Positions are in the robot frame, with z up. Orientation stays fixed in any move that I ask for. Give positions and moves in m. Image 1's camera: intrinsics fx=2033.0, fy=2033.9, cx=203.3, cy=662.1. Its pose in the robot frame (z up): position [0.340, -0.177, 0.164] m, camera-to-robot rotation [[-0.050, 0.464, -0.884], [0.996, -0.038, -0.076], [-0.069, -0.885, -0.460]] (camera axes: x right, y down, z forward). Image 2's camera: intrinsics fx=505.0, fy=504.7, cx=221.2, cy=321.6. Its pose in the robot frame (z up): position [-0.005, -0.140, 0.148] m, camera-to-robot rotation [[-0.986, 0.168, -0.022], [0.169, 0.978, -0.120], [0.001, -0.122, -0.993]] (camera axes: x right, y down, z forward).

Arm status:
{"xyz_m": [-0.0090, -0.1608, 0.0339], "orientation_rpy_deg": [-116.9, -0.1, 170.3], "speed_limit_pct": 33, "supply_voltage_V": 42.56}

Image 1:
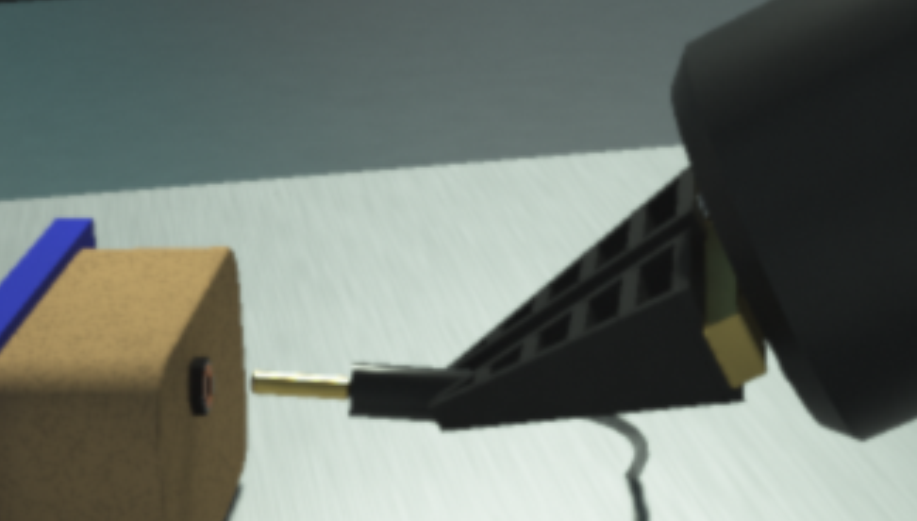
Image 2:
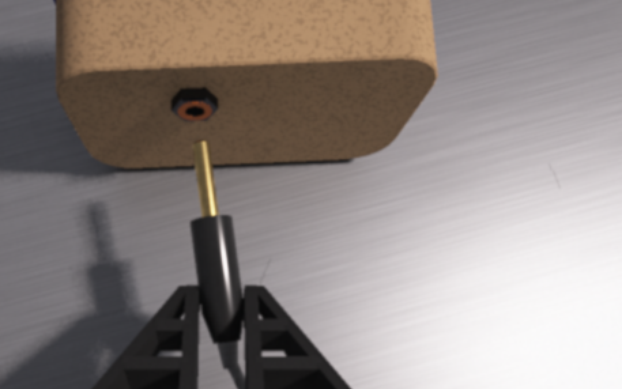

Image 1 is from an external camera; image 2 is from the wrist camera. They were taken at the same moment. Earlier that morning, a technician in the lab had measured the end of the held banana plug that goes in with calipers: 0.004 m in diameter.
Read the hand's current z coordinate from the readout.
0.0339
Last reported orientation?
[-116.9, -0.1, 170.3]
